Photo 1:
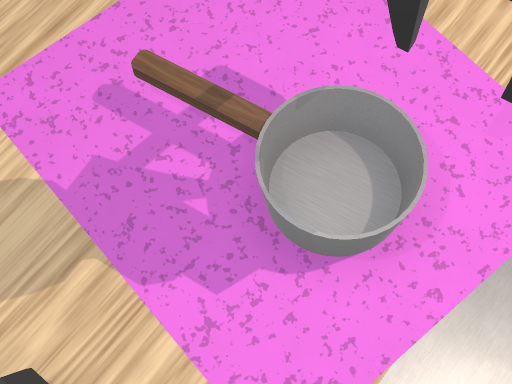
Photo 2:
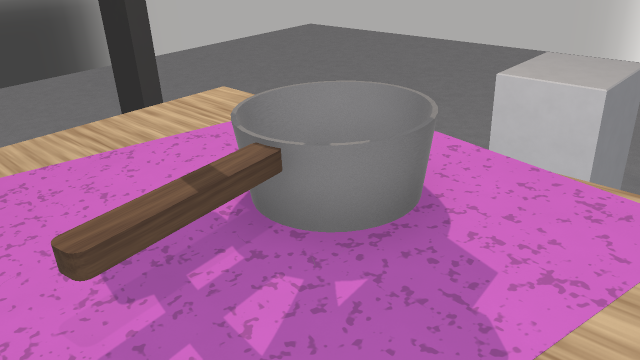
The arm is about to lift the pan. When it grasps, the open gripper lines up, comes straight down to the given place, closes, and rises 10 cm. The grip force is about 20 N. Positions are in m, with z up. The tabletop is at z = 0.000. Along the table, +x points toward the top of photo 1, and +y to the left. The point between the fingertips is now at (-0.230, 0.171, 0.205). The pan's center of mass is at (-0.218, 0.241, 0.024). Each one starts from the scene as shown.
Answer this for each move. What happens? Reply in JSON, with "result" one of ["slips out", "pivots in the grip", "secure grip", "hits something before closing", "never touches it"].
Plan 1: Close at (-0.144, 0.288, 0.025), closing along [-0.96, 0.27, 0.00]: {"result": "hits something before closing"}
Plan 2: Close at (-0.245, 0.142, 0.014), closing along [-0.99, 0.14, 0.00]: {"result": "never touches it"}
